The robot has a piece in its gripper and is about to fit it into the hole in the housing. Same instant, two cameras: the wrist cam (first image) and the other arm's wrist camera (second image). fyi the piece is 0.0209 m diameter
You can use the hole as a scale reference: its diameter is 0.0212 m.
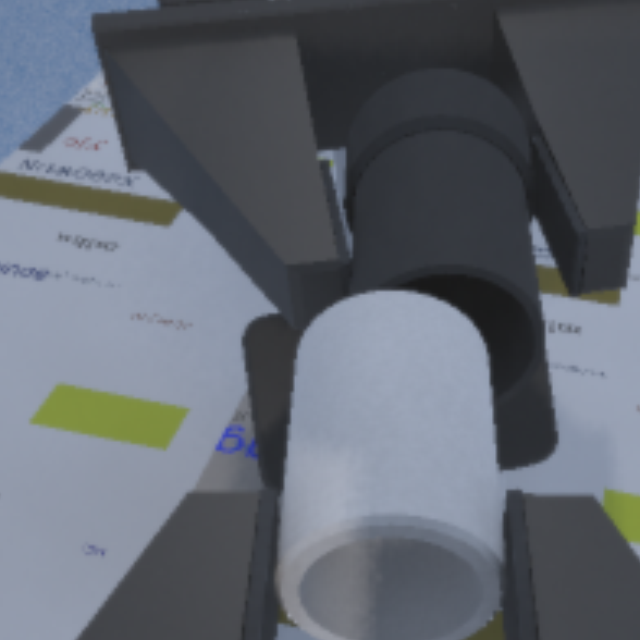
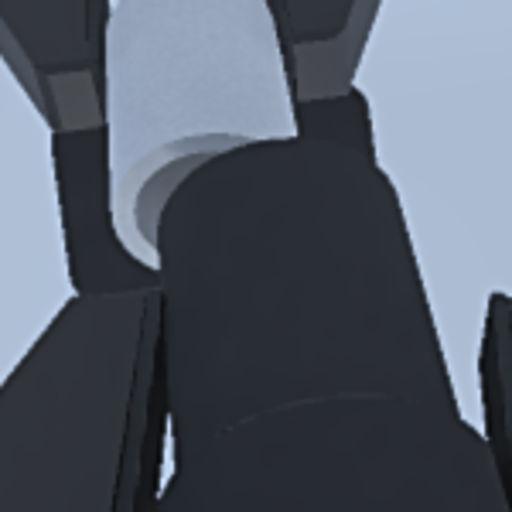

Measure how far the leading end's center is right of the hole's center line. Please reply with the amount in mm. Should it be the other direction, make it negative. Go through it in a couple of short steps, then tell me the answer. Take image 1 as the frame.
Leading end at (392, 368), hole at (446, 346)
Gap along the axis ≈ 10.0 mm
Pushed straight in, it lands at (392, 310)
Its miss has a component of 52.8 px left
Scale that way ≈ 8.53 px/mm
Offset = 52.8 / 8.53 = 6.2 mm
So: -6.2

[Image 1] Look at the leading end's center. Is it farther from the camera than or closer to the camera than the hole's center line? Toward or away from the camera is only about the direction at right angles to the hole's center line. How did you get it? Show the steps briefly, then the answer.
Leading end at (392, 368), hole at (446, 346)
Gap along the axis ≈ 10.0 mm
Pushed straight in, it lands at (392, 310)
Its miss has a component of 37.4 px closer to the camera
Scale that way ≈ 6.69 px/mm
Offset = 37.4 / 6.69 = 5.6 mm
So: Closer
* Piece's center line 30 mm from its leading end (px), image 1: (391, 590)
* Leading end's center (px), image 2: (212, 210)
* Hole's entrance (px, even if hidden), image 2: (280, 233)
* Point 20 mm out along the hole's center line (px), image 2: (257, 103)
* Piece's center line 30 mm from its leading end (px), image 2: (191, 43)
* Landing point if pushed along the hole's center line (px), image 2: (221, 279)

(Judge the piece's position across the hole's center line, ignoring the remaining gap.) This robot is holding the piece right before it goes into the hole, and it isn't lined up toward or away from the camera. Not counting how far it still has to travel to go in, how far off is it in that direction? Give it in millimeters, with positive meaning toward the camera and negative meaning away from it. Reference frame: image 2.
-5.3 mm

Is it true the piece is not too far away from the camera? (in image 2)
No
